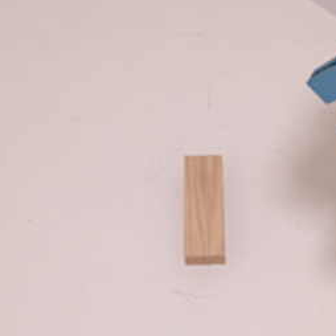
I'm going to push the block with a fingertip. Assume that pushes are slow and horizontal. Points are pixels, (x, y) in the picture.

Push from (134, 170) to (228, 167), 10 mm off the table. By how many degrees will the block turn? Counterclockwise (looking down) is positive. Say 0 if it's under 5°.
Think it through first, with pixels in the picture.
In the picture, it goes mostly right.
The center of mass is at (204, 209).
The push's line passes above the center of mass.
Pushing right, above the center of mass, turns it clockwise.
Answer: -52
